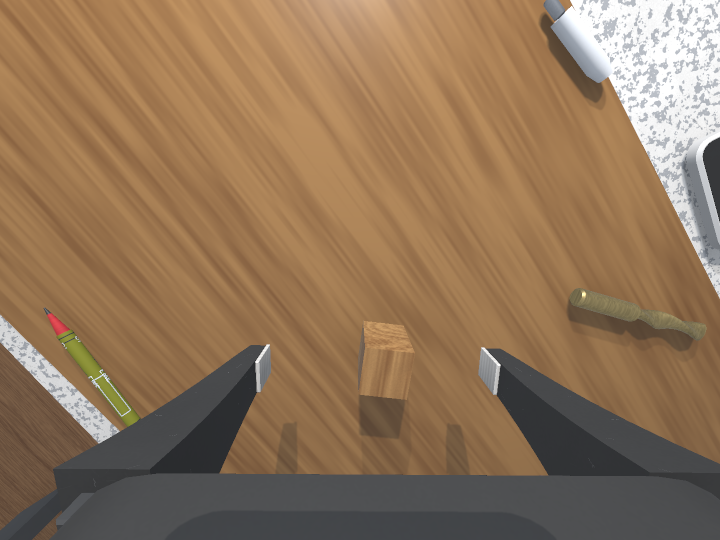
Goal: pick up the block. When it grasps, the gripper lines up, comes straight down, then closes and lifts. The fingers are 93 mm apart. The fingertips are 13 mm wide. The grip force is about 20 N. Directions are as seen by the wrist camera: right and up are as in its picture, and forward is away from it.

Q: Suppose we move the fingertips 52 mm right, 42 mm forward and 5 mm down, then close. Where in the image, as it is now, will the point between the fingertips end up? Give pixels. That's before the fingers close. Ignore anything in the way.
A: (459, 347)

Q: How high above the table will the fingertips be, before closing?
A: 16 mm

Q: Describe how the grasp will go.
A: A finger hits the block on the way in.

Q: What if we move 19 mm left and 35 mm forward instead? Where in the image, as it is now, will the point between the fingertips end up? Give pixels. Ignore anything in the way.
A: (339, 340)

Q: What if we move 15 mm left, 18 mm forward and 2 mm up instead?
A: (344, 344)
